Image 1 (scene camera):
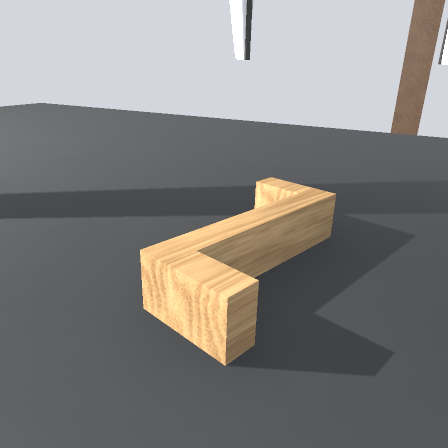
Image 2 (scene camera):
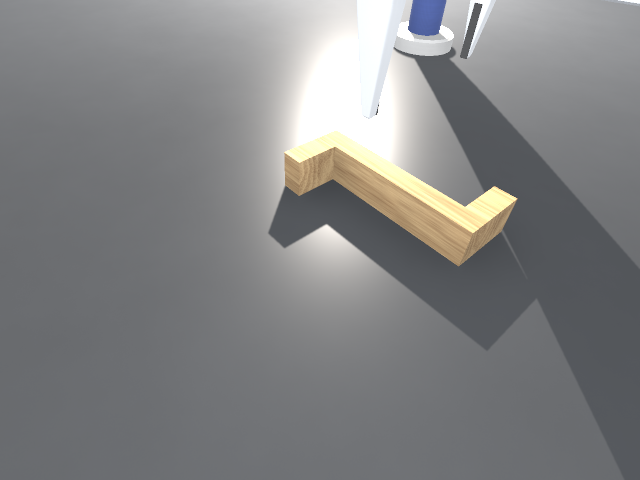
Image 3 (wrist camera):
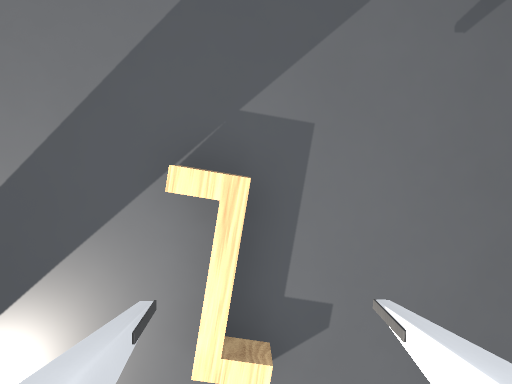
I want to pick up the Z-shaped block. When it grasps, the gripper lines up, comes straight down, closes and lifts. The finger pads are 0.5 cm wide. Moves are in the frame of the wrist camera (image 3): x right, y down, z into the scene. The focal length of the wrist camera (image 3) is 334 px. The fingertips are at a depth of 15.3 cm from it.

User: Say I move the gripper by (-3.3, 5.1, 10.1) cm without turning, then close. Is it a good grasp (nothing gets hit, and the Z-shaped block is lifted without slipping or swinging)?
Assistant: Yes.

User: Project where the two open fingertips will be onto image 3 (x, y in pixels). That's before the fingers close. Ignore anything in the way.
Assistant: (152, 326) and (283, 325)

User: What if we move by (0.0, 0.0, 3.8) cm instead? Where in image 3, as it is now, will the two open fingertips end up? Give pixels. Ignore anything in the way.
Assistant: (176, 282) and (349, 281)

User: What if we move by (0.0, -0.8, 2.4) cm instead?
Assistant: (170, 273) and (357, 273)

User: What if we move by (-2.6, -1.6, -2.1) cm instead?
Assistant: (73, 282) and (325, 281)
